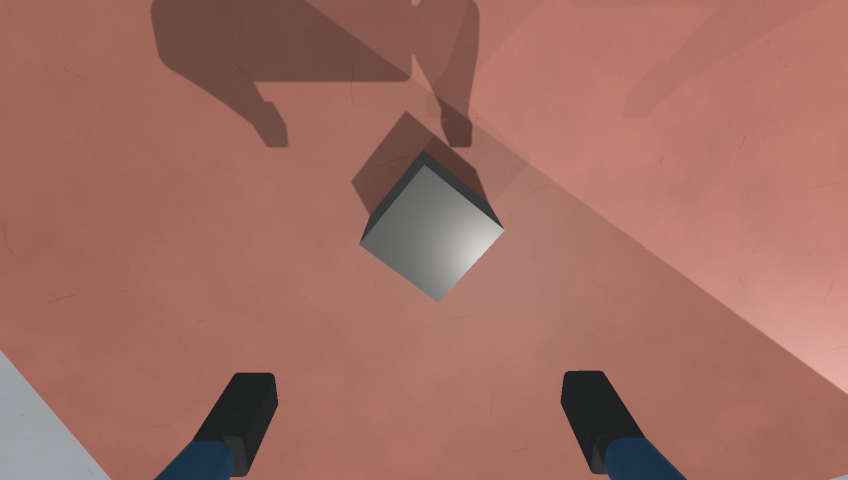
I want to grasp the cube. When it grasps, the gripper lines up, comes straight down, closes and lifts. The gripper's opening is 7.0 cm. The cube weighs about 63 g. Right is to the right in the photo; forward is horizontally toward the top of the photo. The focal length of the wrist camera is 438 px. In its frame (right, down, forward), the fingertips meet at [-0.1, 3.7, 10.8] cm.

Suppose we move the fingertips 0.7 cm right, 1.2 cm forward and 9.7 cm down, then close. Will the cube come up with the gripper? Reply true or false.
true

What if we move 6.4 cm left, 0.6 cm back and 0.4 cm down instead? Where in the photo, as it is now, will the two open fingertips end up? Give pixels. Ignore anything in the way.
[33, 401] and [307, 400]

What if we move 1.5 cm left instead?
[214, 389] and [499, 388]

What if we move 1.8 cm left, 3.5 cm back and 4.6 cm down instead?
[278, 387] and [466, 386]

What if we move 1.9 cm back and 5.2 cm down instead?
[325, 340] and [513, 339]

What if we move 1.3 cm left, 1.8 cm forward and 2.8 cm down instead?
[253, 275] and [492, 274]

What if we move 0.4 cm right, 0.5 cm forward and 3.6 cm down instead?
[321, 301] and [540, 300]

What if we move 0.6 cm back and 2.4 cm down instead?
[304, 354] and [534, 353]

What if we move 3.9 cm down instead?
[313, 311] and [525, 310]
